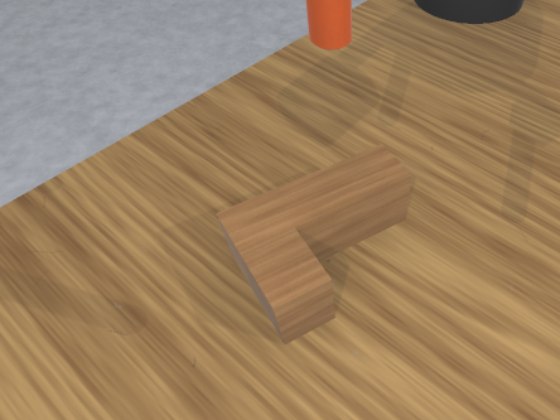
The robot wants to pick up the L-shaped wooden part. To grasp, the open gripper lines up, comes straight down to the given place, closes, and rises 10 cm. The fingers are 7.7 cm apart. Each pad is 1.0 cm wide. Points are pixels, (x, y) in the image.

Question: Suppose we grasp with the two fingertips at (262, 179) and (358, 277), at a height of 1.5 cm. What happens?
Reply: It's held firmly, and lifts cleanly.
